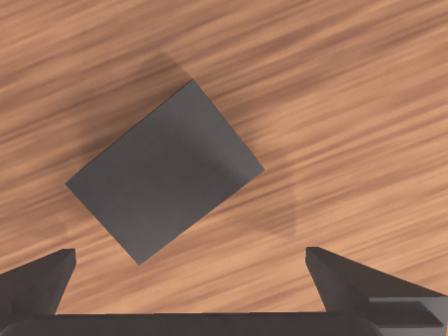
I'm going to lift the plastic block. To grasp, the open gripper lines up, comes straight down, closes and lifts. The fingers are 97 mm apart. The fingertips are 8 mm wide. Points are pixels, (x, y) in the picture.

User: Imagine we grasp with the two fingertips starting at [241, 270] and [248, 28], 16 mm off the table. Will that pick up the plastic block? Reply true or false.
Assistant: false
